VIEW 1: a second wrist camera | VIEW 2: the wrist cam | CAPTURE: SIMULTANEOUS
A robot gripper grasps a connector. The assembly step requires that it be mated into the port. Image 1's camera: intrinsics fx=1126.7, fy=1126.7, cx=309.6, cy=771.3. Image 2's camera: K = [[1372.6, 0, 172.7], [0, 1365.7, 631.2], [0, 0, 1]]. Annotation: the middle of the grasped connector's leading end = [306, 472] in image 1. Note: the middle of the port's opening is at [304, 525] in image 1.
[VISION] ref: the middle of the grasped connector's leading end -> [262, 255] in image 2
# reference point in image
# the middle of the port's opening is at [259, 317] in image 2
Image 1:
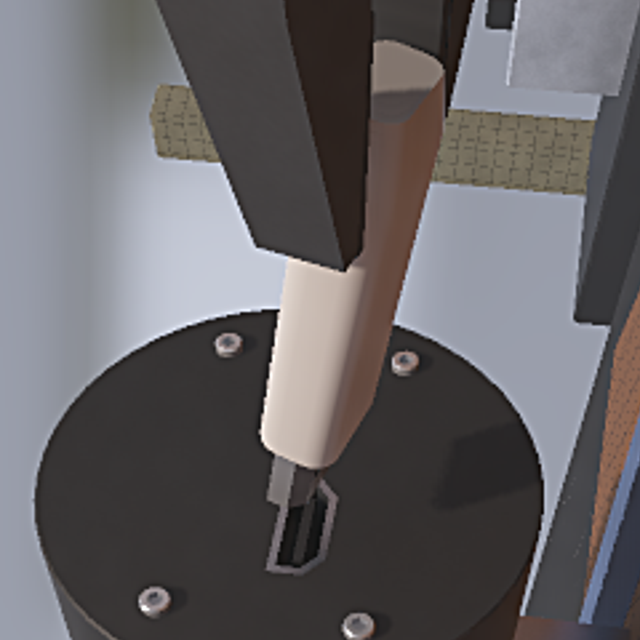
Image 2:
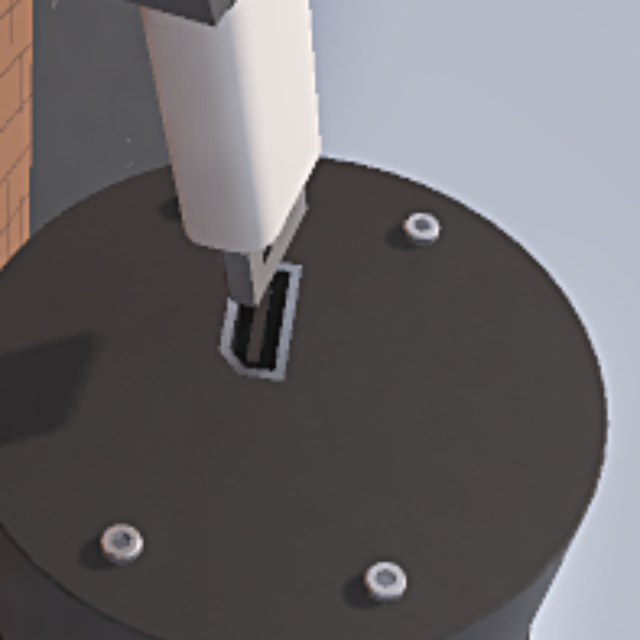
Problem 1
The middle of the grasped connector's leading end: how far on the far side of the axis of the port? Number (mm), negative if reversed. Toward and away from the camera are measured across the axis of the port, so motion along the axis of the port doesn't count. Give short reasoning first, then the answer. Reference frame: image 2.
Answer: Image 2: leading end at [262, 255], port at [259, 317]
Image 1: leading end at [306, 472], port at [304, 525]
Let g be the gap along the axis, d the offset away from image 2's camera, and s the offset to the right in image 2
s ≈ -0.4 mm
In image 2 it looks 6.4 mm out along the axis: 0.67 g + 0.74 d = 6.4
In image 1 it looks 6.5 mm out along the axis: 0.66 g - 0.74 d + 0.09 s = 6.5
Solving: g = 9.7 mm, d = -0.2 mm
Answer: -0.2
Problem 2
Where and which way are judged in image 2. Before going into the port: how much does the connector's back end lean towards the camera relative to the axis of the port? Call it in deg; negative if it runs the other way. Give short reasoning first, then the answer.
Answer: If it were straight, the connector would be seen about 45° from end-on
It's seen about 44° from end-on
Its back end leans 45 - 44 = 1° closer to the camera, so its leading end points farther from the camera
Answer: 1
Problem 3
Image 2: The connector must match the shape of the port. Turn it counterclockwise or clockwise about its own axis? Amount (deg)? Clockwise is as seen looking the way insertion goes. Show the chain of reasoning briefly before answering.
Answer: Across its leading end, its midline runs from [242, 250] to [282, 259]
Matched to the port, that would run from [240, 254] to [283, 255]
So it's rolled about 15° clockwise
Answer: Counterclockwise, 15°
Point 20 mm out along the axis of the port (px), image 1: [301, 410]
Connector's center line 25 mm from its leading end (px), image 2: [234, 55]
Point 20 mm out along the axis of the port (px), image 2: [273, 178]
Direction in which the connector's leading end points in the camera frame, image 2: [0.15, 0.47, 0.87]
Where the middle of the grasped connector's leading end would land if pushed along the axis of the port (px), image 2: [256, 318]
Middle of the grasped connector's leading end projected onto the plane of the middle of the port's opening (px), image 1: [307, 524]
